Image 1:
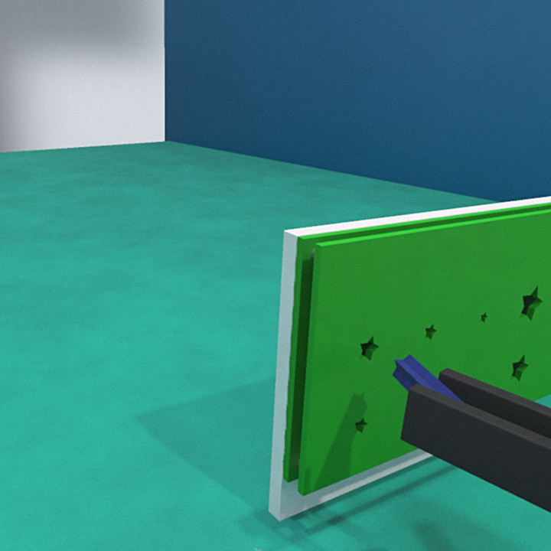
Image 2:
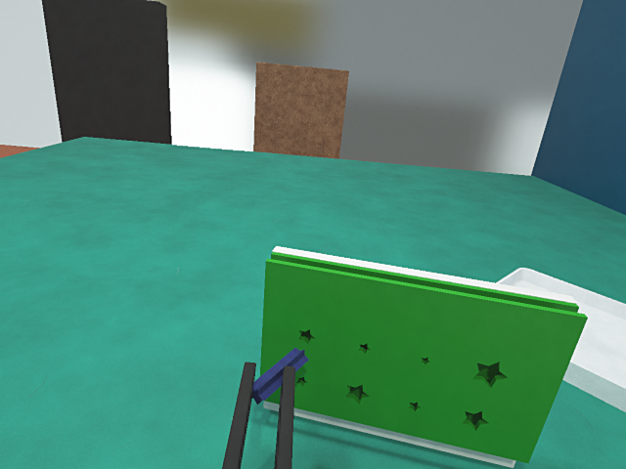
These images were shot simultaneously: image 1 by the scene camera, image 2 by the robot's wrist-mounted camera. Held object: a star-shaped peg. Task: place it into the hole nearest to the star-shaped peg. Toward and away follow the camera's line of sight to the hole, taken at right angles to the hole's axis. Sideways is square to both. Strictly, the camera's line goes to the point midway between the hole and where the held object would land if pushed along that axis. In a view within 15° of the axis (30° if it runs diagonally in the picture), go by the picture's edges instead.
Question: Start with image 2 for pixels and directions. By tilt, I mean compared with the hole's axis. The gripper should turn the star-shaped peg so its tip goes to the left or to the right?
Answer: So the tip goes to the left.
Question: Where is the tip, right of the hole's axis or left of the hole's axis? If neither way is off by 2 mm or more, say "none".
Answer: none
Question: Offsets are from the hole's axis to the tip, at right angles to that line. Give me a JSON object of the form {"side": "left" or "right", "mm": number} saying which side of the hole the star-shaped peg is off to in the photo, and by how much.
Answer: {"side": "right", "mm": 1.0}
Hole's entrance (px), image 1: x=368, y=349
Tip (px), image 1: x=403, y=366
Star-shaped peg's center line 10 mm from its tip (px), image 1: x=418, y=380
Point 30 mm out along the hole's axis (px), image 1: x=441, y=388
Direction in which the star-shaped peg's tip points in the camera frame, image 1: [-0.25, -0.29, 0.92]
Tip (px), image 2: x=301, y=355
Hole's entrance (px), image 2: x=306, y=336
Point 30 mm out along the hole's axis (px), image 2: x=290, y=378
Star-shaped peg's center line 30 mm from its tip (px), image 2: x=259, y=392
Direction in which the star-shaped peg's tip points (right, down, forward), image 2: [0.53, -0.24, 0.81]
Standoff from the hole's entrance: 14.2 mm
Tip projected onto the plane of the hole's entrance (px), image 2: x=308, y=336
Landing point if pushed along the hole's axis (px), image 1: x=370, y=348
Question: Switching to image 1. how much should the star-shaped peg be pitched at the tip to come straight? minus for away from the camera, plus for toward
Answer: +18.4°
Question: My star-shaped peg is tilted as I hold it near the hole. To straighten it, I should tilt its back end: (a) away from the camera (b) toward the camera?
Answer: a
